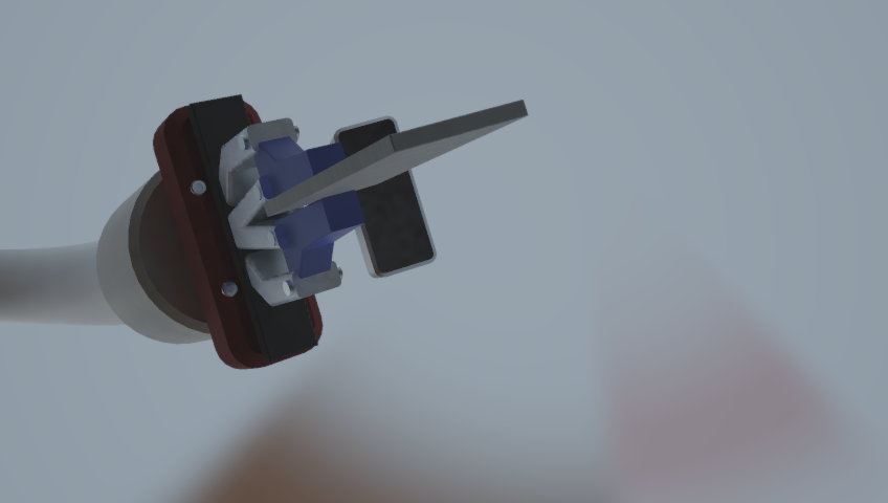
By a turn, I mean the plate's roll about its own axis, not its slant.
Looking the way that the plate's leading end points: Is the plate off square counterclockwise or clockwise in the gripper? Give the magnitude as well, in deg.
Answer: 2° clockwise
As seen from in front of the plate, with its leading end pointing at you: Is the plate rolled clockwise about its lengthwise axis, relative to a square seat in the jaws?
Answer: No
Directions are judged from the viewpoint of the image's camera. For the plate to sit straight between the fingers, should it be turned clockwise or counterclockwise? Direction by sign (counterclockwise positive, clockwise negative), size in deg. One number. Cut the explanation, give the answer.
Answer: -2
